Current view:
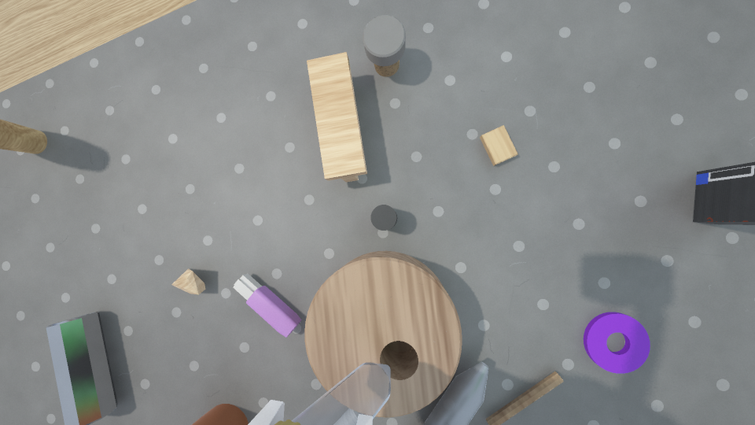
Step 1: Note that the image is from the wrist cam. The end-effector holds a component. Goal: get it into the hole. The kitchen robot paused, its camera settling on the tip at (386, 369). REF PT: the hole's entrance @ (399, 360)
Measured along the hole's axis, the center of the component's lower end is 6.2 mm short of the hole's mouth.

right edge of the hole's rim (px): (418, 362)
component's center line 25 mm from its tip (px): (365, 390)
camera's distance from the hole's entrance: 18.7 cm
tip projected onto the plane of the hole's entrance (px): (386, 364)
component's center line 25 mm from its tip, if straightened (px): (383, 396)
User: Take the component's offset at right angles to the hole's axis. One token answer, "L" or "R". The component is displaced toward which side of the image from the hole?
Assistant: L
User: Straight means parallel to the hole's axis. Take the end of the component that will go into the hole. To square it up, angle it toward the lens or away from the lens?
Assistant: Toward the lens
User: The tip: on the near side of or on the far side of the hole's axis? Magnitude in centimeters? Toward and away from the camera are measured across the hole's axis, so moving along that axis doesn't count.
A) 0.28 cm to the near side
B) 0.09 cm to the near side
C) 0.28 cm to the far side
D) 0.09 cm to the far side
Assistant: C
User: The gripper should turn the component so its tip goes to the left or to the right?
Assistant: So the tip goes to the left.
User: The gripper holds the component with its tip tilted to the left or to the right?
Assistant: The tip is tilted to the right.
